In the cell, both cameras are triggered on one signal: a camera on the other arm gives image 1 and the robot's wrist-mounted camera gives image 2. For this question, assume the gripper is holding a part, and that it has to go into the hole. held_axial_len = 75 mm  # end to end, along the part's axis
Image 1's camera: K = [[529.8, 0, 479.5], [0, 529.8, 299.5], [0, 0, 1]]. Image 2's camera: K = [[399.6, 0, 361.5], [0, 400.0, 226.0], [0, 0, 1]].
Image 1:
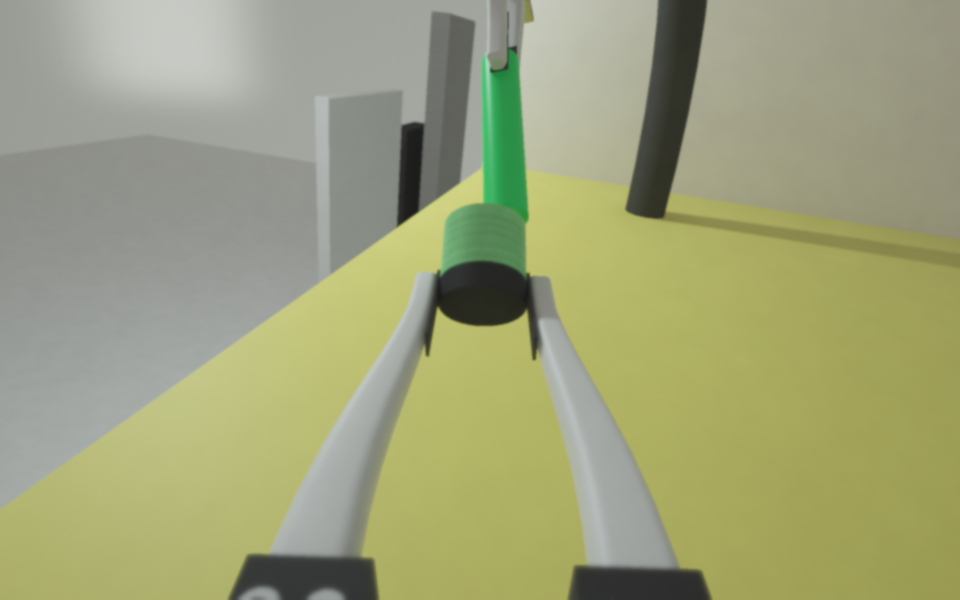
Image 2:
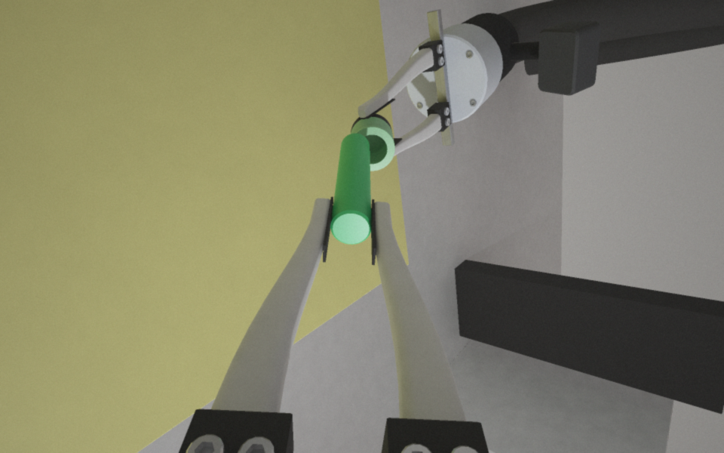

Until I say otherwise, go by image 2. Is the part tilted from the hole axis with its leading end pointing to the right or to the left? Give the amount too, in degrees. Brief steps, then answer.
Leading end at [355, 146]
50 mm back along its center line: [352, 194]
If it were straight, that would be at [352, 190]
The difference has a component of 0.2 px to the right
At about 2.51 px/mm, that's 0.2 / 2.51 = 0.1 mm
Its rear end leans asin(0.1 / 50) = 0° that way
Answer: 0°
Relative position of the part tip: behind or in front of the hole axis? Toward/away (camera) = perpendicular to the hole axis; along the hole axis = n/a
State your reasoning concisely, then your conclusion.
Image 2: leading end at [355, 146], hole at [371, 149]
Image 1: leading end at [506, 220], hole at [484, 228]
Let g be the gap along the axis, d the offset away from image 2's camera, and s the offset to the right in image 2
s ≈ -8.6 mm
In image 2 it looks -2.0 mm out along the axis: 0.35 g + 0.94 d + 0.05 s = -2.0
In image 1 it looks 2.6 mm out along the axis: 0.81 g - 0.13 d + 0.57 s = 2.6
Solving: g = 8.5 mm, d = -4.8 mm
Answer: In front
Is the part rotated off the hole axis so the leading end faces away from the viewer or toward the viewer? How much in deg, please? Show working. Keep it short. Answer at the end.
Leading end at [355, 146]
50 mm back along its center line: [352, 194]
If it were straight, that would be at [352, 190]
The difference has a component of 4.5 px away from the viewer
At about 2.26 px/mm, that's 4.5 / 2.26 = 2.0 mm
Its rear end leans asin(2.0 / 50) = 2° that way, so its leading end points toward the viewer
Answer: Toward, 2°
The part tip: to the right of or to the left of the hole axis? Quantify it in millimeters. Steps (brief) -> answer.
Leading end at [355, 146], hole at [371, 149]
Gap along the axis ≈ 8.5 mm
Pushed straight in, it lands at [355, 140]
Its miss has a component of 16.4 px to the left
Scale that way ≈ 1.9 px/mm
Offset = 16.4 / 1.9 = 8.6 mm
Answer: Left, 8.6 mm
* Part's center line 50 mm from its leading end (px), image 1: [501, 108]
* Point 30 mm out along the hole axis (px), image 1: [487, 152]
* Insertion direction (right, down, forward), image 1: [-0.03, 0.88, -0.47]
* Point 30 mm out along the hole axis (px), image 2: [372, 172]
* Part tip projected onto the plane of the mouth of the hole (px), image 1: [506, 243]
